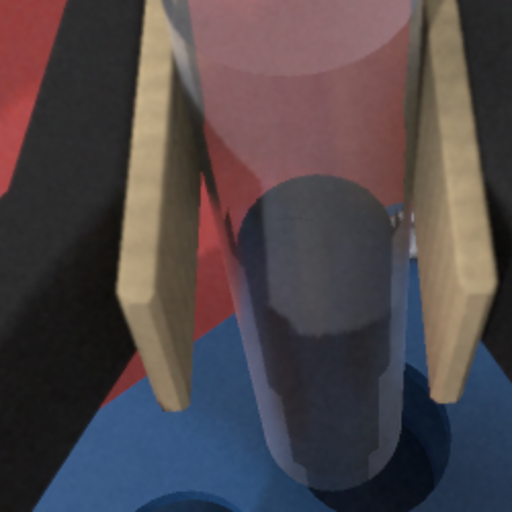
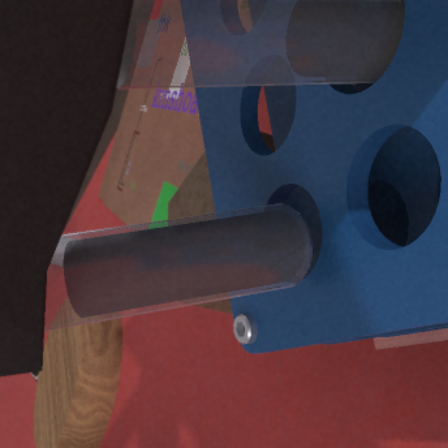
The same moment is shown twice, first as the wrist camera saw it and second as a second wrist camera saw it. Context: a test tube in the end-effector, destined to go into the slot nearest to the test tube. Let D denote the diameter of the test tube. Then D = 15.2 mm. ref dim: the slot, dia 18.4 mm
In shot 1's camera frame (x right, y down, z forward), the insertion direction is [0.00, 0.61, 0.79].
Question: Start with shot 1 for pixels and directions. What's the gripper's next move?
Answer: Swing the test tube's rear end 3° right and 3° closer to the camera, pivoting on its tip. Shift the test tube 4.3 mm right. Then slide it straight in.
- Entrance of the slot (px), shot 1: (370, 432)
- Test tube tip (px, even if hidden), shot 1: (332, 421)
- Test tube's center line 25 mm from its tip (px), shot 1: (323, 324)
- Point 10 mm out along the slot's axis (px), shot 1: (373, 404)
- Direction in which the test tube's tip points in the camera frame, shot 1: [0.04, 0.65, 0.76]
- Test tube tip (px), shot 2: (287, 245)
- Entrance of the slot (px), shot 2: (289, 233)
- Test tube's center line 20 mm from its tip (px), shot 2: (186, 261)
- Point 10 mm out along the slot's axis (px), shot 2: (241, 237)
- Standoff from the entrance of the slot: 3.2 mm
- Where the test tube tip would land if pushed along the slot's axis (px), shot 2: (302, 243)
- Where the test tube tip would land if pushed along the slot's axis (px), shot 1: (332, 430)
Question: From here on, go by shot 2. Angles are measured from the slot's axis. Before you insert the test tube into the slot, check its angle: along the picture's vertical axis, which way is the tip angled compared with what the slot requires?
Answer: Up
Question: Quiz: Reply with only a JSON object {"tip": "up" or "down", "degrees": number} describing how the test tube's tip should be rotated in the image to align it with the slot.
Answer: {"tip": "down", "degrees": 4}
